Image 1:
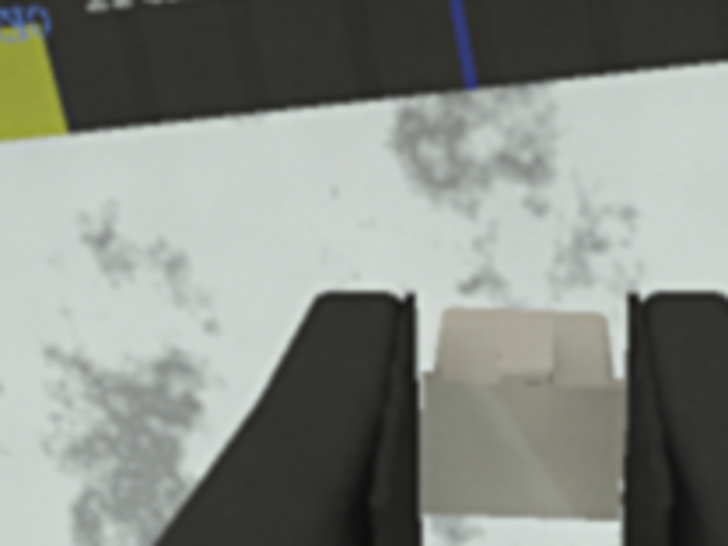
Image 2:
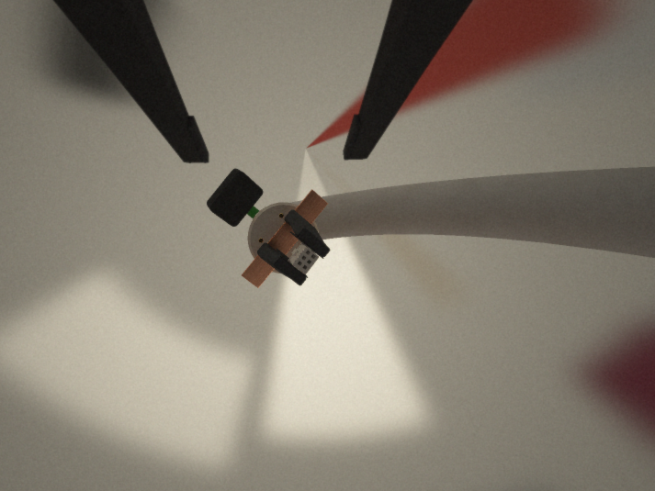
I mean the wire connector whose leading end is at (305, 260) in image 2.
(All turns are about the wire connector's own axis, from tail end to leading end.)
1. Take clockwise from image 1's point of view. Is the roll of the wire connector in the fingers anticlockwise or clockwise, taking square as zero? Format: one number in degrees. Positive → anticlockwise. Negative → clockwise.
-2
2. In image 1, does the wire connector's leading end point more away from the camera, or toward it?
away
